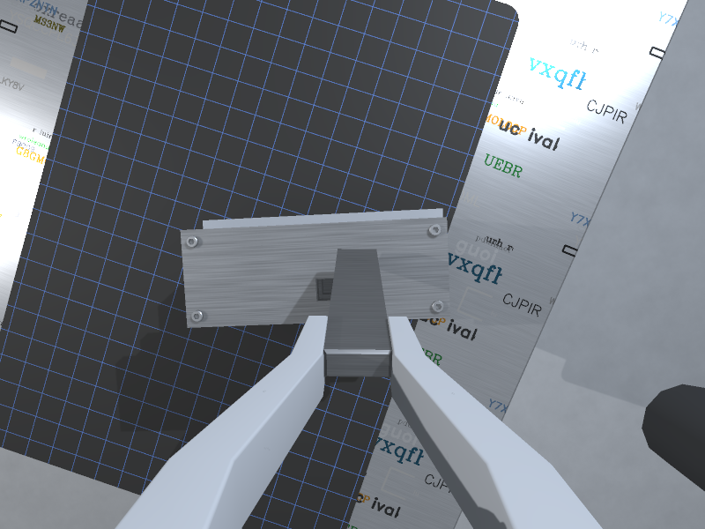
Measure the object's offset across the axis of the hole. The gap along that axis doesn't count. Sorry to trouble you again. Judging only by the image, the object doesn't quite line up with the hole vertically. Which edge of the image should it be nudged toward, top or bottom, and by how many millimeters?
Bottom, 15.4 mm
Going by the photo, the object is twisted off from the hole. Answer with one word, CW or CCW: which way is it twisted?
CW
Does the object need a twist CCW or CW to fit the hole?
It needs a 3° twist CCW.
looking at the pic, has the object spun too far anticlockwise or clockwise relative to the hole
clockwise
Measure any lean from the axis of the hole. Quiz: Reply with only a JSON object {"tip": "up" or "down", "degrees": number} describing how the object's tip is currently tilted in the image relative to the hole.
{"tip": "up", "degrees": 16}
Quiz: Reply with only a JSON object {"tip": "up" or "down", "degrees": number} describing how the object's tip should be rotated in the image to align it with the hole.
{"tip": "down", "degrees": 16}
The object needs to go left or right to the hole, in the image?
Left
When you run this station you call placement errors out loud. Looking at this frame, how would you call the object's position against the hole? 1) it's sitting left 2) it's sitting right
2
